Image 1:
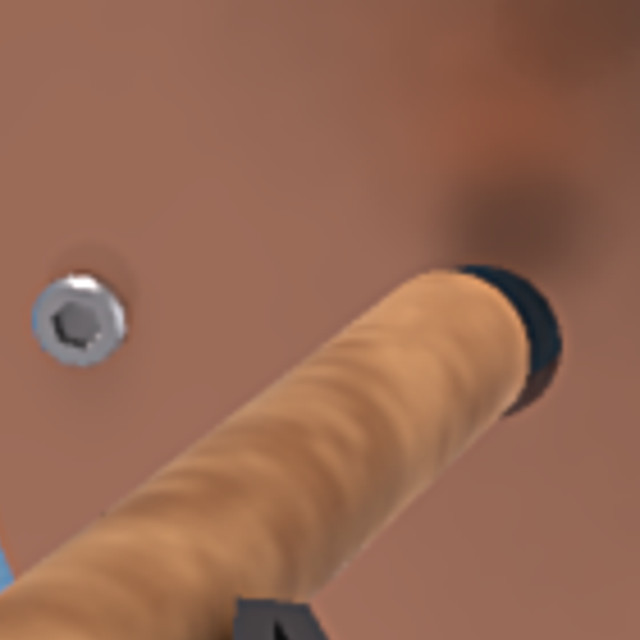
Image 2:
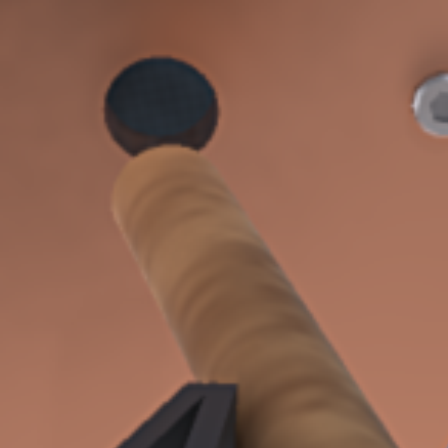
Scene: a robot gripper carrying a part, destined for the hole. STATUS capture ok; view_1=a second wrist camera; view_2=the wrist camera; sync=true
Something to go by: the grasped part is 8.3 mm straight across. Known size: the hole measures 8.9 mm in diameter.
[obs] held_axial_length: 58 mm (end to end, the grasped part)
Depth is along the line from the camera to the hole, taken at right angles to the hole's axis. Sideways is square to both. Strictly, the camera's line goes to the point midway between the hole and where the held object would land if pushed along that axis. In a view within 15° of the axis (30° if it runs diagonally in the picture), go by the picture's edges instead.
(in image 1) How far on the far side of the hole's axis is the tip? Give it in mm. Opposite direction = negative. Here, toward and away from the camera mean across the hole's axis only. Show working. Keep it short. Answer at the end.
Image 1: tip at (450, 350), hole at (481, 342)
Image 2: tip at (168, 198), hole at (161, 111)
Let g be the gap along the axis, d the offset away from image 1's camera, and s the offset to the right in image 1
s ≈ -1.3 mm
In image 1 it looks 1.0 mm out along the axis: 0.31 g + 0.95 d + 0.01 s = 1.0
In image 2 it looks 6.5 mm out along the axis: 0.29 g - 0.87 d - 0.39 s = 6.5
Solving: g = 12.1 mm, d = -2.9 mm
Answer: -2.9

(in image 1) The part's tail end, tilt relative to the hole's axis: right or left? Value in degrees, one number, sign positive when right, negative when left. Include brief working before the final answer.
Tip at (450, 350)
30 mm back along its center line: (241, 531)
If it were straight, that would be at (351, 551)
The difference has a component of 108.0 px left
At about 23.57 px/mm, that's 108.0 / 23.57 = 4.6 mm
Its tail end leans asin(4.6 / 30) = 9° that way, so its tip points right
Answer: -9
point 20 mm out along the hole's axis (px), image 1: (428, 457)
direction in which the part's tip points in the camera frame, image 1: [0.25, -0.29, 0.92]
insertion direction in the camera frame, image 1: [0.10, -0.32, 0.94]
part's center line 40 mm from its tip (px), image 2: (297, 423)
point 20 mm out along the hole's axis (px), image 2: (167, 194)
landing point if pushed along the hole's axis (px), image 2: (165, 148)
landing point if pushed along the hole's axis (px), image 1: (481, 288)
